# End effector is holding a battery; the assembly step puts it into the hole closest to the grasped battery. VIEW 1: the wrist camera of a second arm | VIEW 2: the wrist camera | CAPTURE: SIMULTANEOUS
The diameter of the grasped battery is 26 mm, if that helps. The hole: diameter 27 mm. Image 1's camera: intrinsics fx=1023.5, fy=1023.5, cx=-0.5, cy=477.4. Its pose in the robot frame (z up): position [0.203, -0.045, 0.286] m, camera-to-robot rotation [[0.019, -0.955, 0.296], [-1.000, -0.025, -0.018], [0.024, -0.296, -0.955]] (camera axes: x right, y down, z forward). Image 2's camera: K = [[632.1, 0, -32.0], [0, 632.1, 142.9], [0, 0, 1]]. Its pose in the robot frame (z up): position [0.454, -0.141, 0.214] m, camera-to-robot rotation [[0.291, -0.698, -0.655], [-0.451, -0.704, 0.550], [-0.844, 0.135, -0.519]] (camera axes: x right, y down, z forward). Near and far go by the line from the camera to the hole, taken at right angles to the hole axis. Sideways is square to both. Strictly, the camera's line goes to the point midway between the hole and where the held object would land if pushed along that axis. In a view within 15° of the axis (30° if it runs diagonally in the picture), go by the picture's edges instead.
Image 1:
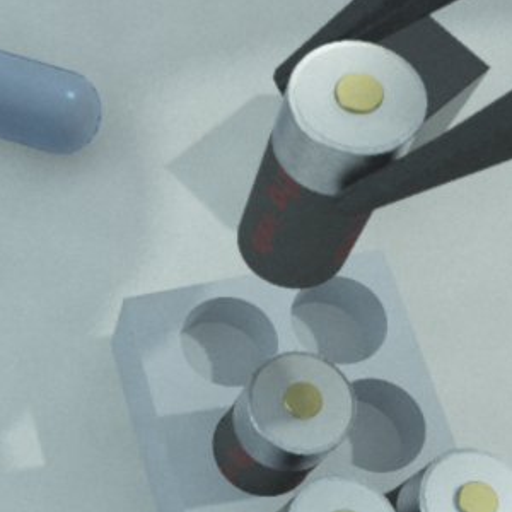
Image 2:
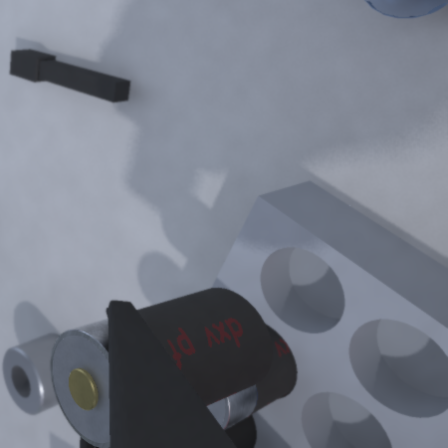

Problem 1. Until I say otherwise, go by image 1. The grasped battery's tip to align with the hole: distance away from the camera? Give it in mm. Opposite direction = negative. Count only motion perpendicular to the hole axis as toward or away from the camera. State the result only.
-7
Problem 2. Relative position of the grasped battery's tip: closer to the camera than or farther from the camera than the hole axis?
Farther
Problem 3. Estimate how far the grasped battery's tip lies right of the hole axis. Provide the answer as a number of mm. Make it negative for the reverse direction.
1
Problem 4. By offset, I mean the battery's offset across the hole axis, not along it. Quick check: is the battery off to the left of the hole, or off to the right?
It's off to the right.
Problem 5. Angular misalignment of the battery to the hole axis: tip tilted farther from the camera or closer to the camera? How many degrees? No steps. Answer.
0 degrees
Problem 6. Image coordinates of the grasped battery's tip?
[292, 241]
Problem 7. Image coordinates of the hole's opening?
[229, 341]
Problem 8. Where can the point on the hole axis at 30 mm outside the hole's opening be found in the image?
[258, 289]
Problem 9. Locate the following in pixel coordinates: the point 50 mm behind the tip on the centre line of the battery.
[357, 95]
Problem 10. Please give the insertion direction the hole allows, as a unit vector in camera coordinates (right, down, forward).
[-0.02, 0.30, 0.95]
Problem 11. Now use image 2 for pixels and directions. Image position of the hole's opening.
[300, 290]
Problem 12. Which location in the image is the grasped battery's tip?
[228, 336]
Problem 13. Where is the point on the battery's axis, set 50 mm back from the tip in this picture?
[85, 388]
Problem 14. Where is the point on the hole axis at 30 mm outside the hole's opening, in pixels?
[240, 316]
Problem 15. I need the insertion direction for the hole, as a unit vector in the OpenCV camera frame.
[0.84, -0.14, 0.52]
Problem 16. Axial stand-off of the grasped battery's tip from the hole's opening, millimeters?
45 mm
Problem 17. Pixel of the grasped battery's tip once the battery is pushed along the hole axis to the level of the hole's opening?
[321, 292]
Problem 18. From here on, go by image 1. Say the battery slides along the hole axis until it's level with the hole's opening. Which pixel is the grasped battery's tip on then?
[244, 324]
